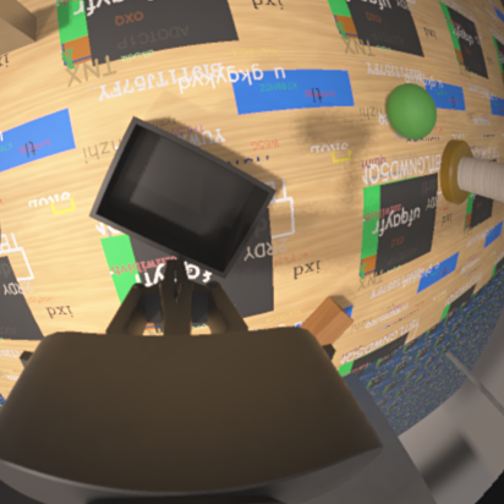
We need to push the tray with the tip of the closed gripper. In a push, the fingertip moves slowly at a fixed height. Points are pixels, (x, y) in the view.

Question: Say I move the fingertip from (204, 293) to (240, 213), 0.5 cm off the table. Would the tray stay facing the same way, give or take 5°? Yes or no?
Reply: No
